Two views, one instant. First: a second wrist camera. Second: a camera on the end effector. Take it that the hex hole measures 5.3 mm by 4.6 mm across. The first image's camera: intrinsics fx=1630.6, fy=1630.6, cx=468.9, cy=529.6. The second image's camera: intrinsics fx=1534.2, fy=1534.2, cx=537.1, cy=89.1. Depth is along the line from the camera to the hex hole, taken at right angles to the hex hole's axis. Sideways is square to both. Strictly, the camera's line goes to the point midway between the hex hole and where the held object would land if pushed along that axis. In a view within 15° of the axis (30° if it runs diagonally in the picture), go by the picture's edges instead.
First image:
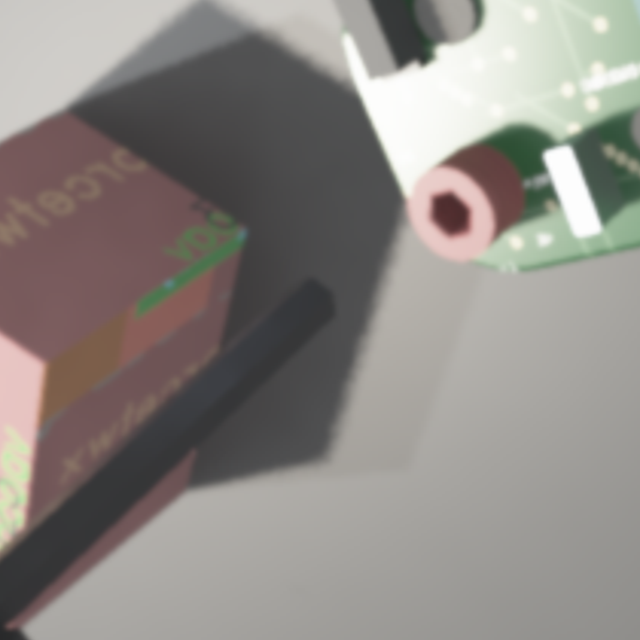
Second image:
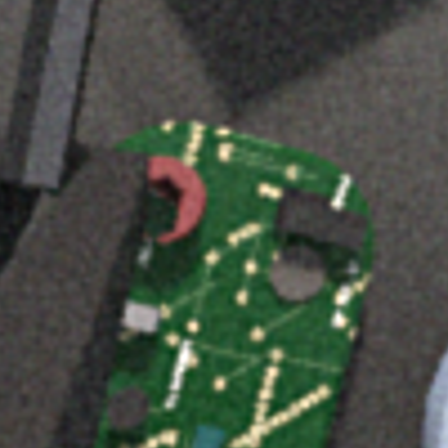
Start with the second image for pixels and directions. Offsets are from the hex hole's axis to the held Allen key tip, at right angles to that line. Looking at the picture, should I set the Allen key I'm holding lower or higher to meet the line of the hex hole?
higher

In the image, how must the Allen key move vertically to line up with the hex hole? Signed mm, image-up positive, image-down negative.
+3.8 mm

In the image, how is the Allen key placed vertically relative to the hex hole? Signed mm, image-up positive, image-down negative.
-3.8 mm

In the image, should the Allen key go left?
Yes

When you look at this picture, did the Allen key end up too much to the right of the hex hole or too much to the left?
right

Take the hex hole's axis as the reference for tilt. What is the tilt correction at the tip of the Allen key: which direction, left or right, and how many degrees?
Left, 4°

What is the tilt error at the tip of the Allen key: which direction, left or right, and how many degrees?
Right, 4°
